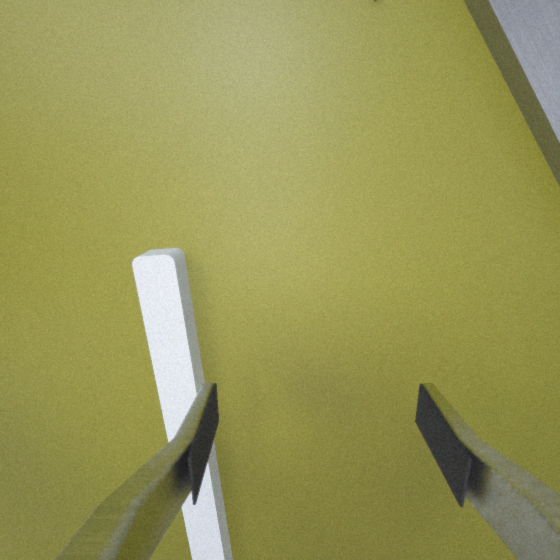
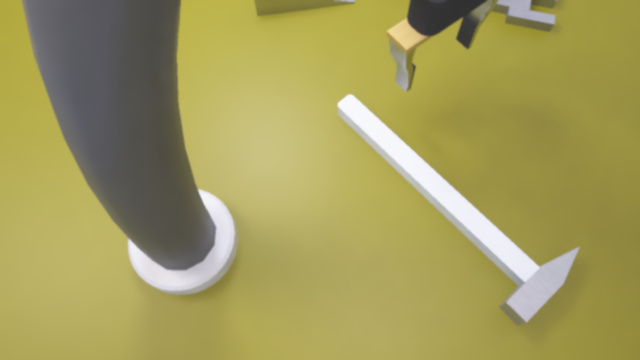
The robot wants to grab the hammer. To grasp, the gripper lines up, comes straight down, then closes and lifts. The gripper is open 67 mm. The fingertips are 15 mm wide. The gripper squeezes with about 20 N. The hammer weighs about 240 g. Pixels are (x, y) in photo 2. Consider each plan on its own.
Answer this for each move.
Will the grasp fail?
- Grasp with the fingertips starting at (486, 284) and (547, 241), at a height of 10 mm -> No
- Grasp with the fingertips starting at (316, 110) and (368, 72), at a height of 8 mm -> Yes
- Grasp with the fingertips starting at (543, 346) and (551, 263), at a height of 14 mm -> Yes
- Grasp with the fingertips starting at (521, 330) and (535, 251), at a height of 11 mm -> No
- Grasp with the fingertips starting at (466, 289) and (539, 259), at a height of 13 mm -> Yes
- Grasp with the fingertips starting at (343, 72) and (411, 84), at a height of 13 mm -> Yes
